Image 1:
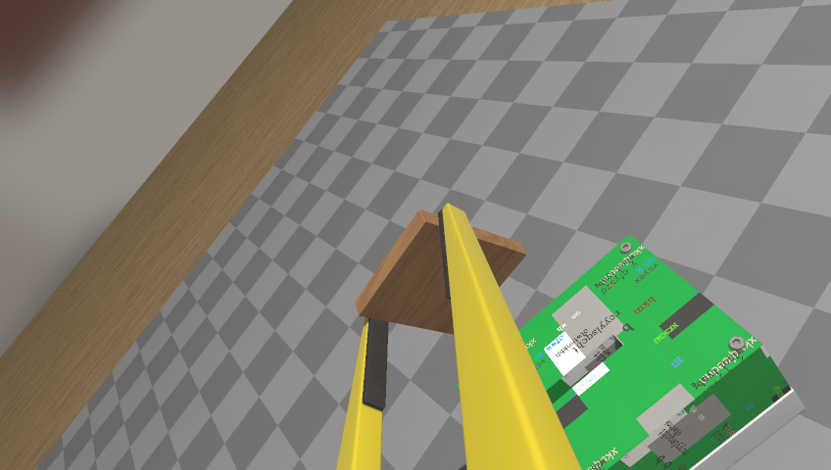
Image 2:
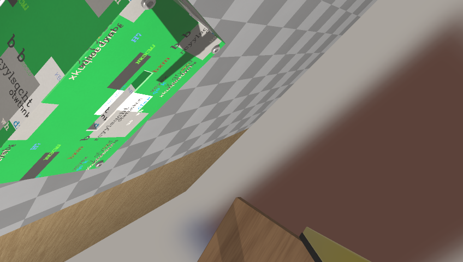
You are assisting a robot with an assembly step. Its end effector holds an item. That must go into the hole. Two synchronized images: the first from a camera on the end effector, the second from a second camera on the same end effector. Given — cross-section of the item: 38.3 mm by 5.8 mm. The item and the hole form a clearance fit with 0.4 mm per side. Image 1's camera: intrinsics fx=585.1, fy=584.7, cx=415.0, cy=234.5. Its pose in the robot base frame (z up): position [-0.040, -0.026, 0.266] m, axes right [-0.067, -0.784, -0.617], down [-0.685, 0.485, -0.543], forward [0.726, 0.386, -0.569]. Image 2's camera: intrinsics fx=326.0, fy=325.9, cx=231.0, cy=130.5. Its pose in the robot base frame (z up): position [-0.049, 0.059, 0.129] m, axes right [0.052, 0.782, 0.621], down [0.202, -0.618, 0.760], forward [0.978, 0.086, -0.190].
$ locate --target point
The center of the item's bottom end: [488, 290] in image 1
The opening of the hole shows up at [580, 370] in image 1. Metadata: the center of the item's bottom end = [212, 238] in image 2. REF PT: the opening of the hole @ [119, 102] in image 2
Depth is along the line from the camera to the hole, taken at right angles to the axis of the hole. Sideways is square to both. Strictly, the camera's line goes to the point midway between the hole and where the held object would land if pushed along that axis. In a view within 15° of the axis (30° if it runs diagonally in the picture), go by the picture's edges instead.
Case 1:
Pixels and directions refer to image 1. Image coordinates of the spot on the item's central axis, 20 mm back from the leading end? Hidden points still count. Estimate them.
[440, 278]
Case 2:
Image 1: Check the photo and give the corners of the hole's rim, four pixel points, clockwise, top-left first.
[540, 395], [612, 333], [622, 344], [547, 406]
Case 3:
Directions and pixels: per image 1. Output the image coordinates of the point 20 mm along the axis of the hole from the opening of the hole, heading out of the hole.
[556, 349]
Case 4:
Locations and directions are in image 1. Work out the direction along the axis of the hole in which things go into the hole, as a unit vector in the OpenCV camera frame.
[0.62, 0.54, 0.57]
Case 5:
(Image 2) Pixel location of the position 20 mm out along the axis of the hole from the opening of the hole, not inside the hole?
[144, 135]
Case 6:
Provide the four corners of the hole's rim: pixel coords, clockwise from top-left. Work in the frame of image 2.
[144, 71], [152, 73], [97, 130], [87, 130]
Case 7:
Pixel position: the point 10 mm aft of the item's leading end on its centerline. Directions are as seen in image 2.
[233, 253]
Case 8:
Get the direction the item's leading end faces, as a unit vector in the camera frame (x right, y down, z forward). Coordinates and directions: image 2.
[-0.81, -0.49, 0.32]
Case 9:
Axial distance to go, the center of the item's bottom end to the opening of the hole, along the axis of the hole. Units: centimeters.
7.3 cm
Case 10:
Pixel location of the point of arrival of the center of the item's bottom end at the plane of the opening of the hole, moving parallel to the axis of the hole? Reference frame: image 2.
[111, 101]
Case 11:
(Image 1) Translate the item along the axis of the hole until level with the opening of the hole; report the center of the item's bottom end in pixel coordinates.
[588, 380]
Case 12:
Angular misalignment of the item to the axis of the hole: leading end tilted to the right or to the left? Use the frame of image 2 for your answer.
left
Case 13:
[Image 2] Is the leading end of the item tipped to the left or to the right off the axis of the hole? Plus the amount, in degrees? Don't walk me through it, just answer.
16 degrees left
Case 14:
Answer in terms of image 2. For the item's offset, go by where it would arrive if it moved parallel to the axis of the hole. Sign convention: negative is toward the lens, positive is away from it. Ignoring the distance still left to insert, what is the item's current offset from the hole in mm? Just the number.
-5
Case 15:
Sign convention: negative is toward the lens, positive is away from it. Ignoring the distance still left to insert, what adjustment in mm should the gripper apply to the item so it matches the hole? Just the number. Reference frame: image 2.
5
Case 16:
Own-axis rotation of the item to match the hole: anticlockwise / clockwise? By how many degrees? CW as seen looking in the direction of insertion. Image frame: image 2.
8 degrees anticlockwise
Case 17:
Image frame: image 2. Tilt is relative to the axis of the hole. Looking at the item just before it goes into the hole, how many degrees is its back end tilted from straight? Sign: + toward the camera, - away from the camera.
+13°
